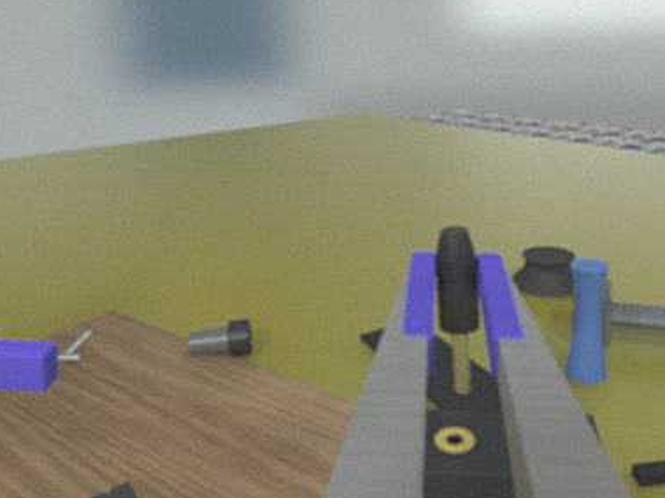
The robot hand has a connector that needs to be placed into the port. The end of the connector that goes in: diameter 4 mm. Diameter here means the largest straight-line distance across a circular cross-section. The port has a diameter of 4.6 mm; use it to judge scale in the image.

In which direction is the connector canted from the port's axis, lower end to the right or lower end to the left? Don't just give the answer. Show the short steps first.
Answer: Lower end at [463, 391]
30 mm back along its center line: [456, 279]
If it were straight, that would be at [462, 279]
The difference has a component of 5.4 px to the left
At about 4.13 px/mm, that's 5.4 / 4.13 = 1.3 mm
Its top leans asin(1.3 / 30) = 2° that way, so its lower end points to the right
Answer: right

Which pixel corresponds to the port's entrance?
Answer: [454, 439]

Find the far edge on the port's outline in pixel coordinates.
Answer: [454, 434]

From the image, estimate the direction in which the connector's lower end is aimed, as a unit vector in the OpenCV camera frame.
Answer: [0.07, 0.98, 0.20]

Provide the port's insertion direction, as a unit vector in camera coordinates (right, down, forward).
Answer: [0.03, 0.98, 0.20]

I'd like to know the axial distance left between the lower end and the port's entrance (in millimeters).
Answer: 13.8

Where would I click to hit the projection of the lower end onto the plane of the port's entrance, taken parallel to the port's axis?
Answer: [463, 439]
